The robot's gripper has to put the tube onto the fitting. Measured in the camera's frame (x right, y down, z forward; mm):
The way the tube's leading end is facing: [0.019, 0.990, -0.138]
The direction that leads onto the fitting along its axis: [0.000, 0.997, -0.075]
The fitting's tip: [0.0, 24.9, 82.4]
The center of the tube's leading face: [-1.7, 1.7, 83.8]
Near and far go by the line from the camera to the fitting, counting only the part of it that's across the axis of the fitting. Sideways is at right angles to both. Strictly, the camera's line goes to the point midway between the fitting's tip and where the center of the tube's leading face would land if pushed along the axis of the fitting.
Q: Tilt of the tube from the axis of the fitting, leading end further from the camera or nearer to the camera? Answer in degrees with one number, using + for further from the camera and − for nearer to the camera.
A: -4

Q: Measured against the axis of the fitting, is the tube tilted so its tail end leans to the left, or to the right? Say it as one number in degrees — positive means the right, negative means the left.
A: -1

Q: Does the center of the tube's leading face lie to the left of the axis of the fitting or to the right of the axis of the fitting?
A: Left
